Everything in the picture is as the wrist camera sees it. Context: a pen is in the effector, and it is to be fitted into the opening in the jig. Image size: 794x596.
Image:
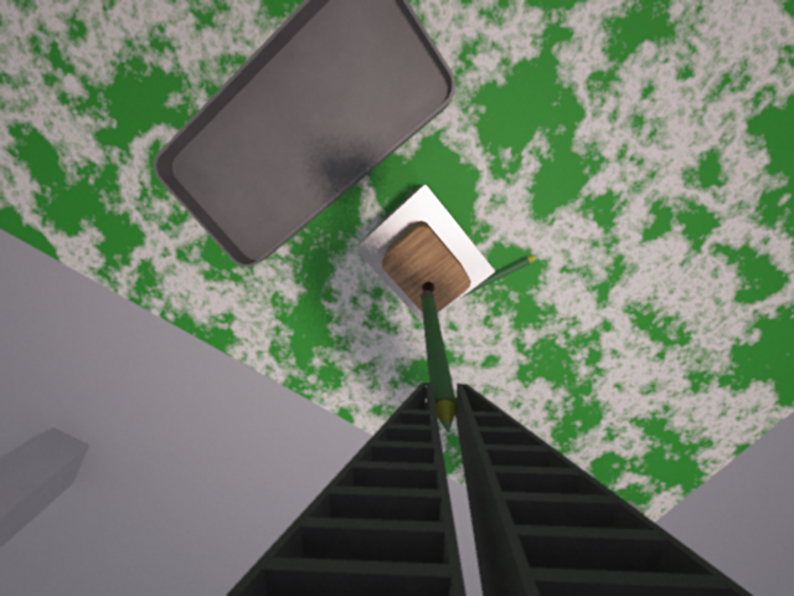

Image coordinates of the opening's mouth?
(428, 287)

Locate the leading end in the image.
(427, 296)

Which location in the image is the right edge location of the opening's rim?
(434, 286)

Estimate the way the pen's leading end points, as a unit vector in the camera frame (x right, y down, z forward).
[0.03, -0.32, 0.95]

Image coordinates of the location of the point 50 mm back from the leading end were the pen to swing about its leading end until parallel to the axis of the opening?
(431, 329)

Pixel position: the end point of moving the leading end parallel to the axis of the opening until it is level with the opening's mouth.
(426, 290)

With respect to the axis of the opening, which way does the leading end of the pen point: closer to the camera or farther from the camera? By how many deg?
0°

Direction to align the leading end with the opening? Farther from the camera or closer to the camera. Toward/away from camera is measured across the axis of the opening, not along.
closer

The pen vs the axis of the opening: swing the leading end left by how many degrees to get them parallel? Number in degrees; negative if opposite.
-1

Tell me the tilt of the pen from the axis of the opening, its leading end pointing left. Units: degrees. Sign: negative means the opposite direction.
1

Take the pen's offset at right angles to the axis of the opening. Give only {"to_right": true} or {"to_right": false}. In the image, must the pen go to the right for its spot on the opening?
{"to_right": true}

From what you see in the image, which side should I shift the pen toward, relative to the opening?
The right
